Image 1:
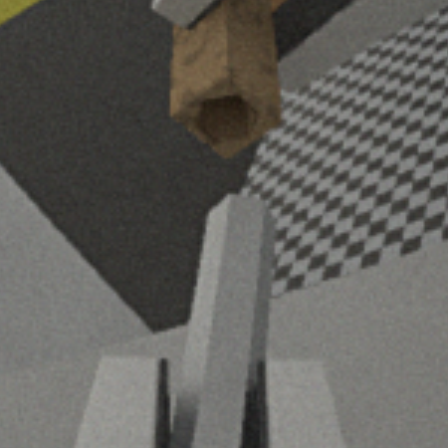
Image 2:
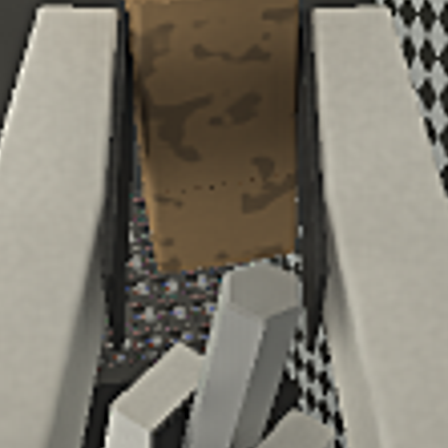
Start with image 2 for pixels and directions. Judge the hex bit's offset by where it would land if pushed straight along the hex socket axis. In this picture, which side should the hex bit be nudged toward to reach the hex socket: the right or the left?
It should be nudged toward the left.
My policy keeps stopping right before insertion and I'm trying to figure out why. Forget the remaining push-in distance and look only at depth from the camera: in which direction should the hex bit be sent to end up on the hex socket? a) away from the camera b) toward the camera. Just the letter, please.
b
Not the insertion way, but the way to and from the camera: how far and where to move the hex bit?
2.1 mm closer to the camera
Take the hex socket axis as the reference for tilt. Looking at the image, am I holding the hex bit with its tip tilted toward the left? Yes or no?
No
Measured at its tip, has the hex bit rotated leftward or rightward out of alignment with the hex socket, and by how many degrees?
Rightward, 9°
